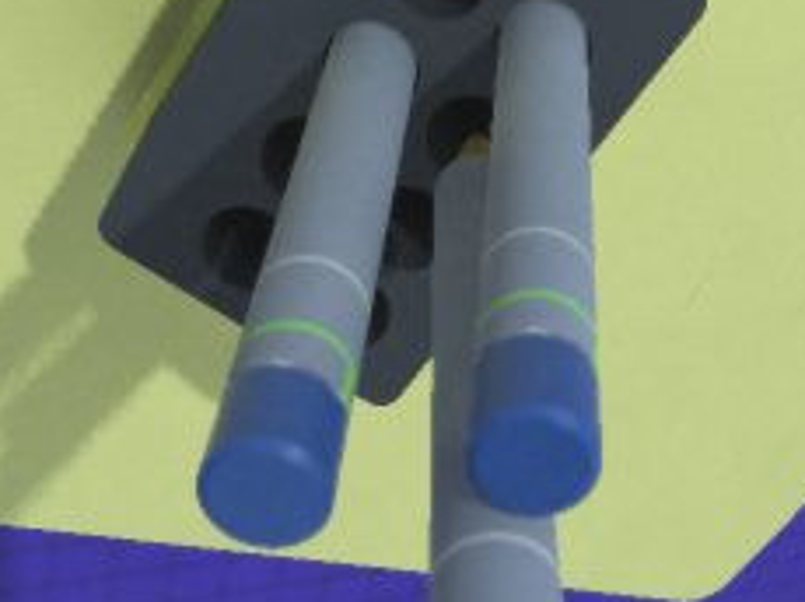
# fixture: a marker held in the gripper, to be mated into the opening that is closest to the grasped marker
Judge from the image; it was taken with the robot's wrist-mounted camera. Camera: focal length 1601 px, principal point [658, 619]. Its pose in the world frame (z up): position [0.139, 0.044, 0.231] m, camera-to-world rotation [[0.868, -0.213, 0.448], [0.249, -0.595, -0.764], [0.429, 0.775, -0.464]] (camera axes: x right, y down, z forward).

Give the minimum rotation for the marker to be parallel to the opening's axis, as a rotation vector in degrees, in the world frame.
[0, -3, 1]
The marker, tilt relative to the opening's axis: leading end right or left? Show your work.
Leading end at [477, 132]
50 mm back along its center line: [483, 291]
If it were straight, that would be at [461, 291]
The difference has a component of 21.8 px right
At about 8.19 px/mm, that's 21.8 / 8.19 = 2.7 mm
Its rear end leans asin(2.7 / 50) = 3° that way, so its leading end points left
So: Left
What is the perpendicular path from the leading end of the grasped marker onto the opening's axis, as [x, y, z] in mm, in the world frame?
[-0.5, -1.6, 0.1]
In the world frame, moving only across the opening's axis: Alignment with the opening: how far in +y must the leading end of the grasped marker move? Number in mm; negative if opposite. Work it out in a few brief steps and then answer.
Move right ≈ -0.5 mm, along [0.90, 0.08, 0.43]
Move away from the camera ≈ 1.6 mm, along [-0.03, -0.97, 0.24]
y: -0.5 × 0.08 + 1.6 × -0.97 = -1.6 mm
So: -1.6
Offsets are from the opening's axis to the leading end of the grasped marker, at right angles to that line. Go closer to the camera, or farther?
Farther.
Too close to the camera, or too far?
Too close.
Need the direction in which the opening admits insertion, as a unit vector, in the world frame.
[0.44, -0.23, -0.87]
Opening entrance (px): [472, 141]
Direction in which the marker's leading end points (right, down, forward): [-0.10, -0.63, 0.77]
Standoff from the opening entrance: 0.2 mm
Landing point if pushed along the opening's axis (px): [477, 132]
